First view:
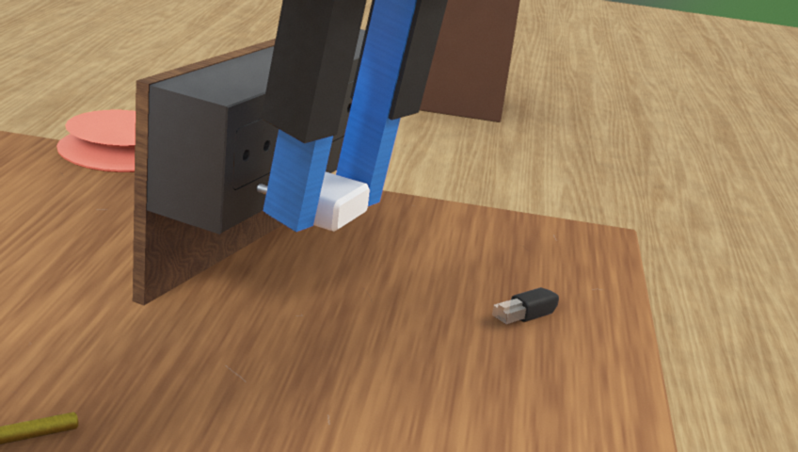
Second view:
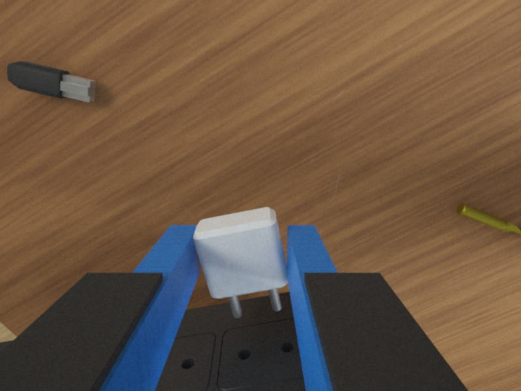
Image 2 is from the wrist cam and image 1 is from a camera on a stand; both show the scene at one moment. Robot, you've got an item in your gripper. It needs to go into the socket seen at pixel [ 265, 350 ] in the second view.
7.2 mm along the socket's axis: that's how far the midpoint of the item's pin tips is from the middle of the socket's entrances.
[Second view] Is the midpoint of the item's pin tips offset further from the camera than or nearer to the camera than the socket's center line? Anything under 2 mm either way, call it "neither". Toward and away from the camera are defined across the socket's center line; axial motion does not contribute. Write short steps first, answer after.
The second view: tip at [257, 312], socket at [265, 350]
The first view: tip at [268, 182], socket at [256, 150]
Let g be the gap along the axis, d the offset away from the second view's camera, and s the offset to the right in the second view
s ≈ 0.8 mm
In the second view it looks 16.8 mm out along the axis: 0.7 g + 0.71 d = 16.8
In the first view it looks 14.2 mm across the axis (down is positive): 0.84 d + 0.55 s = 14.2
Solving: g = 7.4 mm, d = 16.4 mm
Answer: Further
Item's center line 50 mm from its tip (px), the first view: [353, 208]
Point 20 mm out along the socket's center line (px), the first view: [290, 160]
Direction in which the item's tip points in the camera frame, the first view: [-0.89, -0.27, 0.37]
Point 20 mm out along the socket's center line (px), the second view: [256, 314]
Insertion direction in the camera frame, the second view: [0.20, 0.91, 0.36]
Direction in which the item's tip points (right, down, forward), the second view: [0.20, 0.91, 0.36]
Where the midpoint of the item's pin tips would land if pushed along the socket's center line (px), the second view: [260, 323]
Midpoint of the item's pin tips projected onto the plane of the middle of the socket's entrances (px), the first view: [257, 179]
